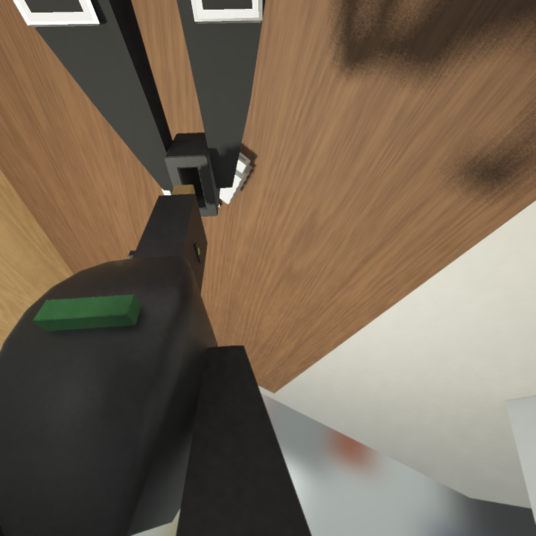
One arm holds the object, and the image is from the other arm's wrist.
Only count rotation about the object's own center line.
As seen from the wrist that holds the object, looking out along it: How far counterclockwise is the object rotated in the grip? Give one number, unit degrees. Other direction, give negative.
0
